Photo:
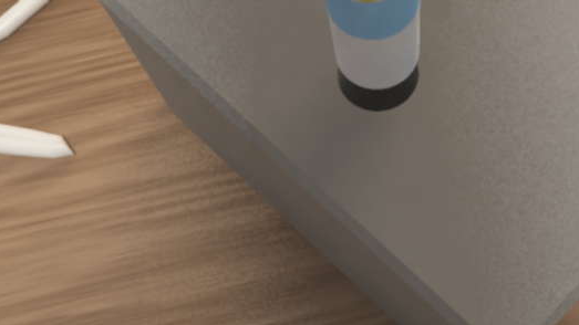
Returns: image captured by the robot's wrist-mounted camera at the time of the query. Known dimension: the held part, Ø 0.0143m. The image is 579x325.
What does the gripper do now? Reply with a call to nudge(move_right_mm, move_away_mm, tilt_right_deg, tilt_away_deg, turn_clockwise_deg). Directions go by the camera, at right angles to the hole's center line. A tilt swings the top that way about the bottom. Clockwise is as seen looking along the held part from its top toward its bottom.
nudge(-0.2, -0.1, 0, 0, 0)
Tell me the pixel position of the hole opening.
(377, 73)
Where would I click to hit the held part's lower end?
(377, 52)
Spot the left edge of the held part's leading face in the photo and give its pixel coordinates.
(335, 55)
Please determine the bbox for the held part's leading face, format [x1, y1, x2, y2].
[336, 15, 418, 90]
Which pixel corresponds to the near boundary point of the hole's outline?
(380, 111)
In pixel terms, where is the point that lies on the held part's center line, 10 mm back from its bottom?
(374, 18)
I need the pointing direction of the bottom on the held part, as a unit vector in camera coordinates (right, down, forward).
[0.03, 0.22, 0.97]
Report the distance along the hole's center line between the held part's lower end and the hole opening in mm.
7.3 mm
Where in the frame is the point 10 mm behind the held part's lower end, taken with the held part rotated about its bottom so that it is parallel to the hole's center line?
(374, 18)
